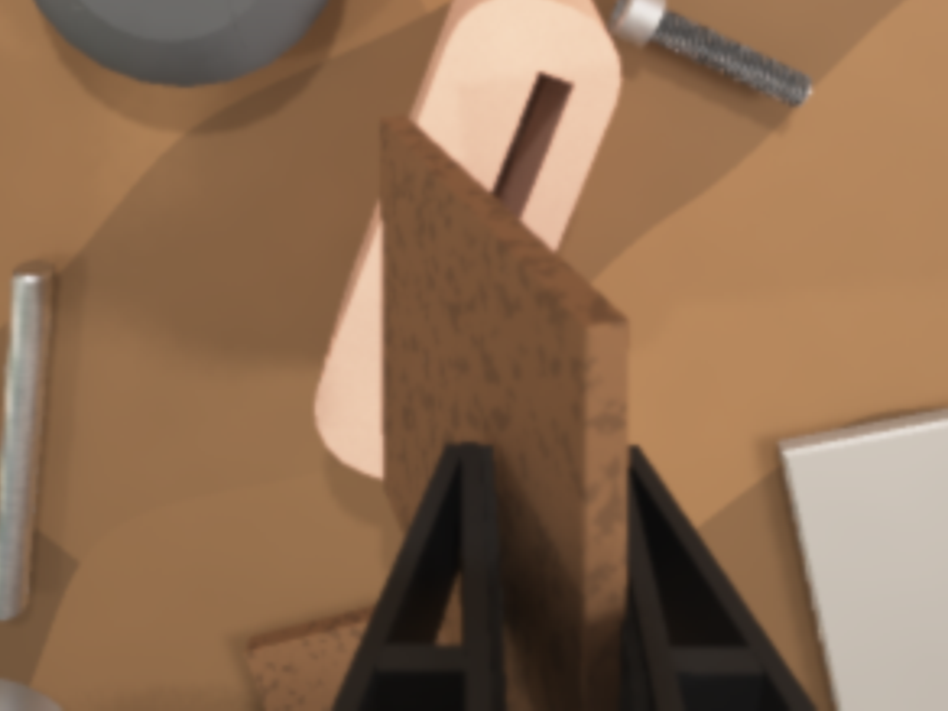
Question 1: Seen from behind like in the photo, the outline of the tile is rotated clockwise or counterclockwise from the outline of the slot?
counterclockwise
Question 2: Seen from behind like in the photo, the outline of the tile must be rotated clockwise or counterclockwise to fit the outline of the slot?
clockwise
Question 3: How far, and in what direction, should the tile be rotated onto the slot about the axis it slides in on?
19.6 degrees clockwise
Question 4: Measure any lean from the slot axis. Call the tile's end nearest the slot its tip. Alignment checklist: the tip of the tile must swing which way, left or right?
right
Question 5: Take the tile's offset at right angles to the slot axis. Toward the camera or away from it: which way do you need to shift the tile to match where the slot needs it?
Toward
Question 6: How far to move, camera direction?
4.7 mm toward the camera.
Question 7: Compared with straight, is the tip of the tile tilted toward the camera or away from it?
The tip is tilted 5.4° away from the camera.
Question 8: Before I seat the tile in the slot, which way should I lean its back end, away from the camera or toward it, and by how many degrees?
Away from the camera, by 5.4 degrees.
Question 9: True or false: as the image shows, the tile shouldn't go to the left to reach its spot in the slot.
True
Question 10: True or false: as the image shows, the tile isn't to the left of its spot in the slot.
False
